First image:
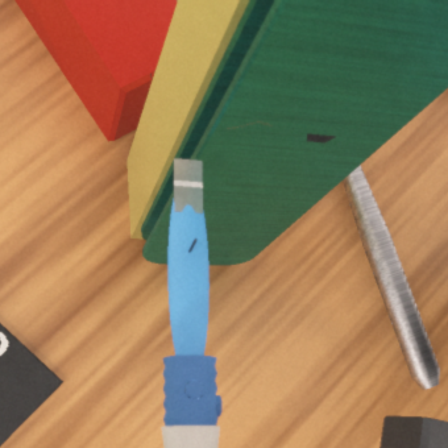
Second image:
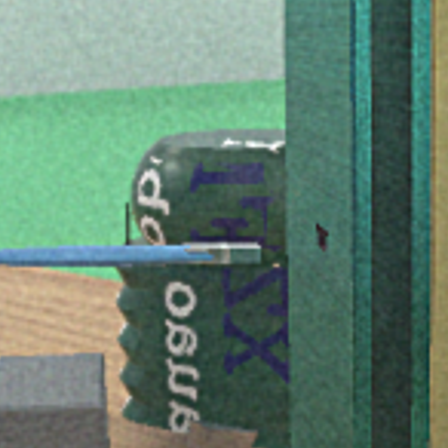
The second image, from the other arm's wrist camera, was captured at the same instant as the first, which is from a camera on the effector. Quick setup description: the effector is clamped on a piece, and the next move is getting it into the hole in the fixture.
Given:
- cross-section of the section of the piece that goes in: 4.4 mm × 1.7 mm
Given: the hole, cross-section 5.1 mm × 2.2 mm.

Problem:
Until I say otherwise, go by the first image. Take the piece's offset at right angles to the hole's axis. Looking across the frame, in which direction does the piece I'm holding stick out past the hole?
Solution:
To the left.
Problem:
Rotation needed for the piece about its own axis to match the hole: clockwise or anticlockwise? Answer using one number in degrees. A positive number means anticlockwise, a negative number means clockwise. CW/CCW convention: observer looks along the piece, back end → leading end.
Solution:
-4
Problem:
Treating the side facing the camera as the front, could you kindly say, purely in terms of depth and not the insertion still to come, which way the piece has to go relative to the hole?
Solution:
Toward the back
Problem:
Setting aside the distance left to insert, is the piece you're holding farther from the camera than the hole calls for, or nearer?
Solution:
Nearer
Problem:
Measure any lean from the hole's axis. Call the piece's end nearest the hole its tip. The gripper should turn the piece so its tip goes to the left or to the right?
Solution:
So the tip goes to the left.
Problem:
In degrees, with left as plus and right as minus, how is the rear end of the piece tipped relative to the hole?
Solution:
+2°
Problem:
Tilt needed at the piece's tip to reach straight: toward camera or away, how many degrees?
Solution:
Toward, 3°
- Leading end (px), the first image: (186, 162)
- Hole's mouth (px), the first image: (319, 138)
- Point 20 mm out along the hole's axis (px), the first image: (328, 266)
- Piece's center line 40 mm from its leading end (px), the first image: (190, 424)
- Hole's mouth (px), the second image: (321, 238)
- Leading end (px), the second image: (259, 253)
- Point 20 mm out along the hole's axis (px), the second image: (109, 250)
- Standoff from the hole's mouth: 2.6 mm
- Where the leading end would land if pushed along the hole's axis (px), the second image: (282, 251)
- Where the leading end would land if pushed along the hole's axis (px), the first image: (185, 145)
